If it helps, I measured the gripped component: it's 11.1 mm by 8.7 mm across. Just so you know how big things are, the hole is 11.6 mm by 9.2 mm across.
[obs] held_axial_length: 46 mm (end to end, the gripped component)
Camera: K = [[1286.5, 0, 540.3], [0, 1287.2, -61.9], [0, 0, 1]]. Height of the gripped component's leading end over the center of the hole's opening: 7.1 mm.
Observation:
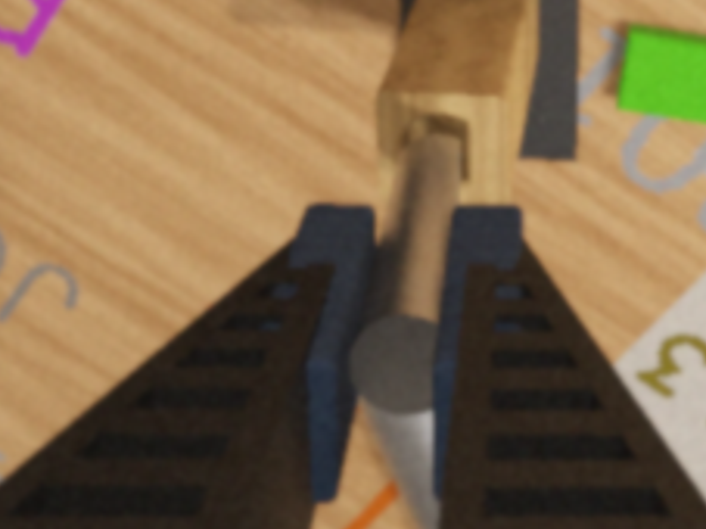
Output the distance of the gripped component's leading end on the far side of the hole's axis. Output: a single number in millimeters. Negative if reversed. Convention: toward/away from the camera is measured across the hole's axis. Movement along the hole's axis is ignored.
-1

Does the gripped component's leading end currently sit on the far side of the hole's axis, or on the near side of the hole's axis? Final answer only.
Near side

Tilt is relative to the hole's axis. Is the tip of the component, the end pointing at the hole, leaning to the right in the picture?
No

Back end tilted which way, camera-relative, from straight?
Toward the camera.

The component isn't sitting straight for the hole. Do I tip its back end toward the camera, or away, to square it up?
Away

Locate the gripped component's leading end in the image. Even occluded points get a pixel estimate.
(437,173)

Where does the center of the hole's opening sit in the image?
(442,152)

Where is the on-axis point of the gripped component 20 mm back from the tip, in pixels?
(425,242)

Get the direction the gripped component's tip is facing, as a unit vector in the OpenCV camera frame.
[-0.01, -0.23, 0.97]

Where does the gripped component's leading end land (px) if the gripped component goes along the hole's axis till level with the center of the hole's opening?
(445,144)
